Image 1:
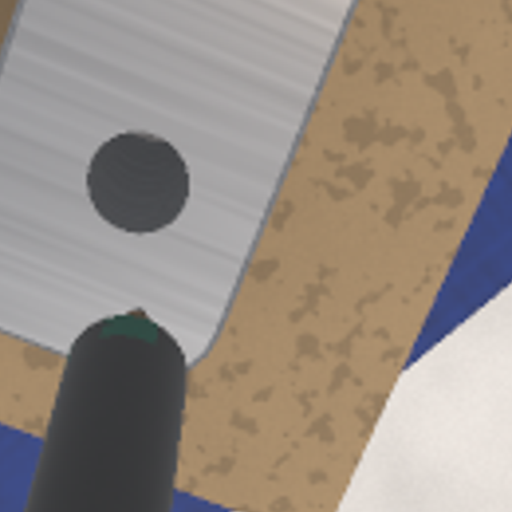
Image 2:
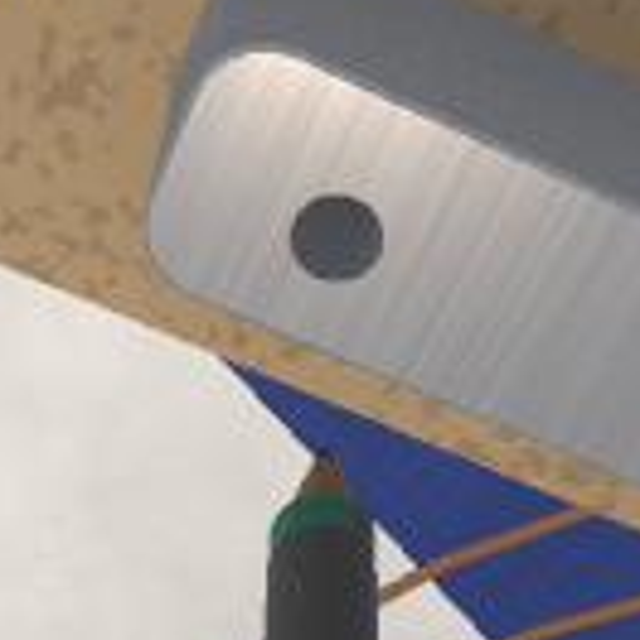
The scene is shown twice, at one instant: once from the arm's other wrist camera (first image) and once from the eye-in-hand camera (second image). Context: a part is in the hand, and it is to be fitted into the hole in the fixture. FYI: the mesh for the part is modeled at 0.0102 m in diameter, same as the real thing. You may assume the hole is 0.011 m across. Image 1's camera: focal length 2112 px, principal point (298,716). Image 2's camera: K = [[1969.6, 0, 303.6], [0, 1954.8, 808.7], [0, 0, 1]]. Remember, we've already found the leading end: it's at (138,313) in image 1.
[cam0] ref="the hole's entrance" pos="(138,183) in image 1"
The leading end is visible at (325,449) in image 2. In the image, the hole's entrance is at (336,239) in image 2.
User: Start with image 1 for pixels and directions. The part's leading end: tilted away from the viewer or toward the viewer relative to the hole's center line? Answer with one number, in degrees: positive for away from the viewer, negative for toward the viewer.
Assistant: +1

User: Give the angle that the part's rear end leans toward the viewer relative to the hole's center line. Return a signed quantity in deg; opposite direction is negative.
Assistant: +1
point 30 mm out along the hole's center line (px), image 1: (118,270)
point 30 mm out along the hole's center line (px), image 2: (328,362)
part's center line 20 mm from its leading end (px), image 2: (322,559)
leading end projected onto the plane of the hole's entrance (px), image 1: (164,181)
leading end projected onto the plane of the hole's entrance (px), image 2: (337,261)

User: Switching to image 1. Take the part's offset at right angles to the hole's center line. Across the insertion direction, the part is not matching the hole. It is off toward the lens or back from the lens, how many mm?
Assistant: Toward the lens, 1 mm.

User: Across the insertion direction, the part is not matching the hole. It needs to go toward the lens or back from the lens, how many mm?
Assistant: Back from the lens, 1 mm.

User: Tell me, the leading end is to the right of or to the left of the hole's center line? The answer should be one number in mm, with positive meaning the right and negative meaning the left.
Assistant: +3

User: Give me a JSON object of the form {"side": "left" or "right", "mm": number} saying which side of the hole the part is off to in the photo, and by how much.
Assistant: {"side": "right", "mm": 3}
